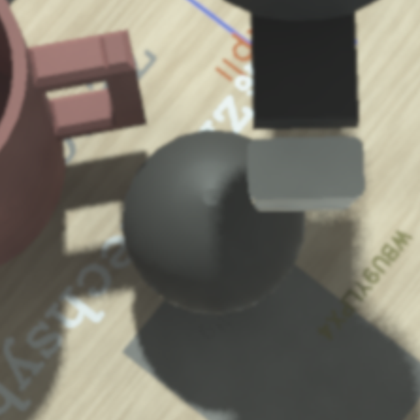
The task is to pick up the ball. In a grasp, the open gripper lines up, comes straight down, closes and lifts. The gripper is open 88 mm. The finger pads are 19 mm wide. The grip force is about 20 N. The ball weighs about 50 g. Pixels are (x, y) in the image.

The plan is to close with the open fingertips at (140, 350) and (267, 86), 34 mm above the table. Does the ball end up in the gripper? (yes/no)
yes
